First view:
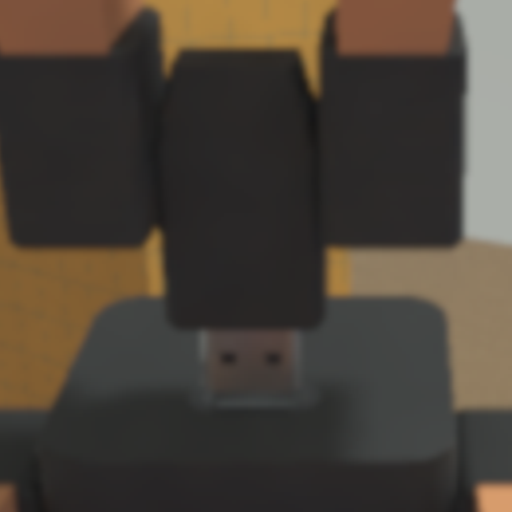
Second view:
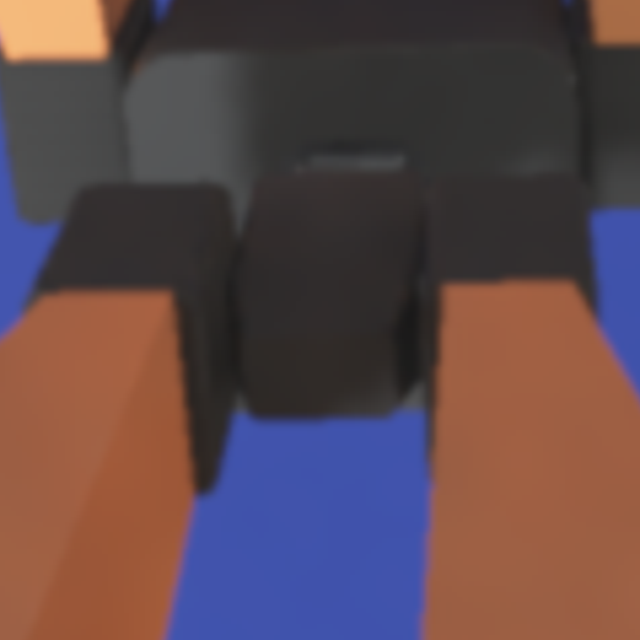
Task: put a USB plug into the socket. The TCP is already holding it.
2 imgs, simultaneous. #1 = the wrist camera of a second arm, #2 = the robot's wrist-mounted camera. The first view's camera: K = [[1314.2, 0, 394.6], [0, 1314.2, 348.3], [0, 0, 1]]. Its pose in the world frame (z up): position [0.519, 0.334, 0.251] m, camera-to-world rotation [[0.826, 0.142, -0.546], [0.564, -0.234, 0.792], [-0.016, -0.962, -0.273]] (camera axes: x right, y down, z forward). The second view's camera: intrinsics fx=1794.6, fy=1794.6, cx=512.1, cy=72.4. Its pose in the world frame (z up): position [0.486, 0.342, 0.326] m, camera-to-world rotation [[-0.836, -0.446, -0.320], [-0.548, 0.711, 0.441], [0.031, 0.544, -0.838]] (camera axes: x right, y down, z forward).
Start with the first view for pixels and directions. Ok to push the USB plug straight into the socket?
Yes. It's lined up and straight, so slide it straight in.
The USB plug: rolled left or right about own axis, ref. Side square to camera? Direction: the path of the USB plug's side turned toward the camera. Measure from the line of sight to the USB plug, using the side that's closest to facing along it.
Left
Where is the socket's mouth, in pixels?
(254, 397)
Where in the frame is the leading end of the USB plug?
(254, 387)
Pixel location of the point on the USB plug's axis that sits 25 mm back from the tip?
(238, 89)
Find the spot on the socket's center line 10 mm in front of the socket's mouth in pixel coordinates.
(248, 287)
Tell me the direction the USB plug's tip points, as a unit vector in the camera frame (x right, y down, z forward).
[0.00, 0.90, 0.44]
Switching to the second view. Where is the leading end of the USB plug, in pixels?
(352, 177)
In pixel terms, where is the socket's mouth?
(353, 171)
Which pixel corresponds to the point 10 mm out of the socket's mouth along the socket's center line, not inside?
(343, 234)
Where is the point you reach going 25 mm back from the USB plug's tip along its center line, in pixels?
(323, 356)
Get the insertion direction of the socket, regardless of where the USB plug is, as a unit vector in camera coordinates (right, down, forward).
[-0.01, -0.38, 0.92]
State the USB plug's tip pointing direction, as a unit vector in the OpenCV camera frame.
[-0.01, -0.38, 0.92]
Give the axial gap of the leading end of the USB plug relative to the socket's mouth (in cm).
0.10 cm
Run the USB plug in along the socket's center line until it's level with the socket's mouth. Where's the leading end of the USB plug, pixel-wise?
(353, 171)
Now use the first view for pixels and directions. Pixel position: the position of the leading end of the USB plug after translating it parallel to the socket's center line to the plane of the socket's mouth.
(254, 397)
